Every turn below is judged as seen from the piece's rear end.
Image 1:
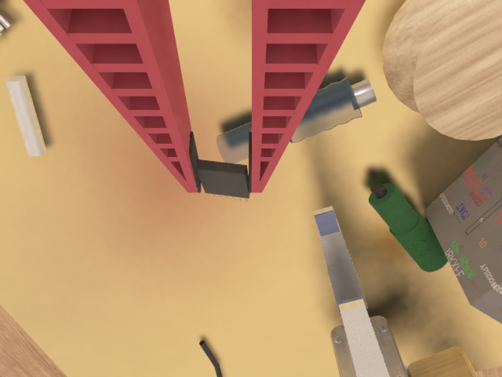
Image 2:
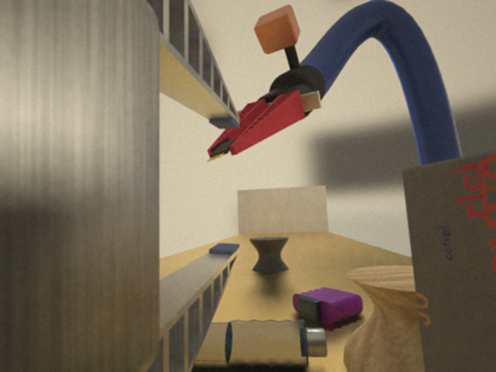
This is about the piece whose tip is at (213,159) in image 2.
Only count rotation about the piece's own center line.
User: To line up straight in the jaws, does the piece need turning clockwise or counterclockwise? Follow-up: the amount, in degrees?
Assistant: 9° counterclockwise
